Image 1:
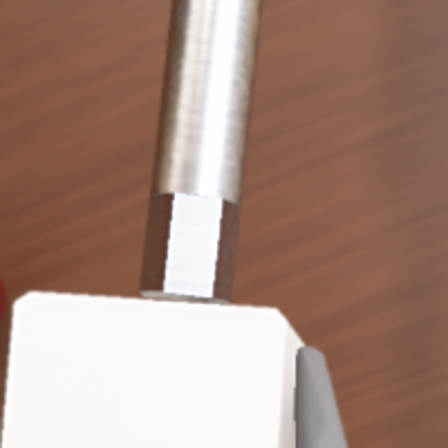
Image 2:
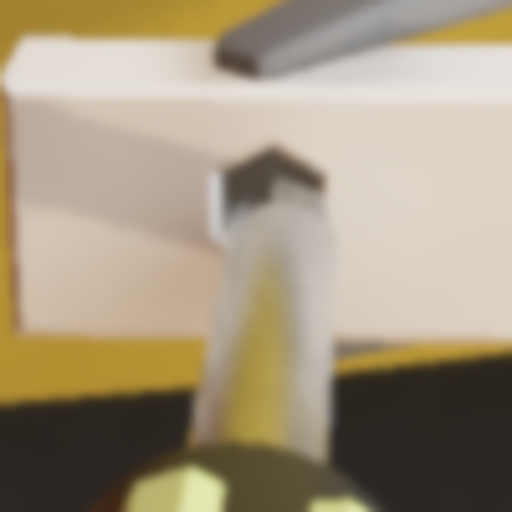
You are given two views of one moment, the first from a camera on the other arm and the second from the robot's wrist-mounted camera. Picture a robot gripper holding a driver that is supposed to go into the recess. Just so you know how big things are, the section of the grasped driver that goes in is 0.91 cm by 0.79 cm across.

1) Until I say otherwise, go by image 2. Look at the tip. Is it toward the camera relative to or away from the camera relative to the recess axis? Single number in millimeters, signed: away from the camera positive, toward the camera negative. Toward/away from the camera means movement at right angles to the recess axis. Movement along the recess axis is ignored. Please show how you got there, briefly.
Image 2: tip at [285, 227], recess at [269, 205]
Image 1: tip at [184, 302], recess at [198, 319]
Let g be the gap along the axis, d the offset away from image 2's camera, and s the offset to the right in image 2
s ≈ 1.6 mm
In image 2 it looks 1.5 mm out along the axis: 0.28 g + 0.96 d - 0.01 s = 1.5
In image 1 it looks 1.6 mm out along the axis: 1.0 g - 0.02 d + 0.05 s = 1.6
Solving: g = 1.5 mm, d = 1.1 mm
=> 1.1

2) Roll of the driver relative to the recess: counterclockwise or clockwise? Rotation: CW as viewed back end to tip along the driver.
counterclockwise

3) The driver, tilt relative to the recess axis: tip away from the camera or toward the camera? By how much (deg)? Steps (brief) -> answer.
If it were straight, the driver would be seen about 17° from end-on
It's seen about 15° from end-on
Its back end leans 17 - 15 = 2° toward the camera, so its tip points away from the camera
=> away, 2°
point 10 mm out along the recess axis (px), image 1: [206, 219]
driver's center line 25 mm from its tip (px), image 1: [212, 51]
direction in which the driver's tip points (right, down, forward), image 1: [-0.11, 0.99, -0.06]
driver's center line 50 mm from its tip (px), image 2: [262, 415]
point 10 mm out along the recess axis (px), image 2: [263, 240]
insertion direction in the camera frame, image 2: [0.01, -0.48, 0.88]
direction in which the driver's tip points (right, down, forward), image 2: [0.00, -0.45, 0.89]
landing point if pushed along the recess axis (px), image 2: [285, 221]
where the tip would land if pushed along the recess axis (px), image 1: [183, 317]
